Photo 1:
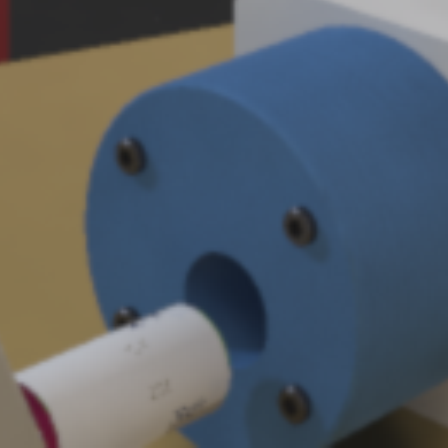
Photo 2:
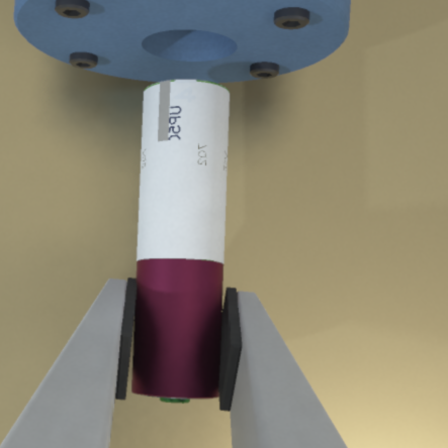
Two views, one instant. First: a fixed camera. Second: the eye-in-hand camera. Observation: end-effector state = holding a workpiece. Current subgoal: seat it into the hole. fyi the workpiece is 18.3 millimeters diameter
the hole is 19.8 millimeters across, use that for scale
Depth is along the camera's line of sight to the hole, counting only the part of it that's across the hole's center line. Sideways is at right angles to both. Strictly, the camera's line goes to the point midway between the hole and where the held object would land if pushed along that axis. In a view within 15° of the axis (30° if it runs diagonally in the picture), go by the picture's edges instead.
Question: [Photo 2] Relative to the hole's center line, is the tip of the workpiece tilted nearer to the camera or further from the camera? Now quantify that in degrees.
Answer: further, 2.0°
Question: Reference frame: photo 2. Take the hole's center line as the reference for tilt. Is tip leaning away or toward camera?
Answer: away
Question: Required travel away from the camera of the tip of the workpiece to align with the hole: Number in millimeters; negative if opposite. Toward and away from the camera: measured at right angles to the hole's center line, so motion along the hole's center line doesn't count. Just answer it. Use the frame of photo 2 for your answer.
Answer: -5.7
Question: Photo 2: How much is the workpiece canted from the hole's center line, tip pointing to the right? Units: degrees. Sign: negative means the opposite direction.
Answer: -1.8
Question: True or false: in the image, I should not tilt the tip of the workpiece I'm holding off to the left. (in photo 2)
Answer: True
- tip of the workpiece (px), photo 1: [191, 359]
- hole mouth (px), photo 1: [225, 310]
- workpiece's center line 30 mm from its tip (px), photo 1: [54, 422]
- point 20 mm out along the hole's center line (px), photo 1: [135, 351]
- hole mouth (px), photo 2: [189, 46]
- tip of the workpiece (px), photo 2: [186, 91]
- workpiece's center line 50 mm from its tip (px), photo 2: [177, 324]
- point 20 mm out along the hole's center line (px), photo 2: [182, 141]
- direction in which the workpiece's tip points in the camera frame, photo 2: [0.05, -1.00, 0.07]
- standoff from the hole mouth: 7.9 mm
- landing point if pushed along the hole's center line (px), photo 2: [189, 55]
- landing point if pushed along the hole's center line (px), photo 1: [226, 342]
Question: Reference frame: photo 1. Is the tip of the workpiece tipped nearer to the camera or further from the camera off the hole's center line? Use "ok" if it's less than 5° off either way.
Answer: ok
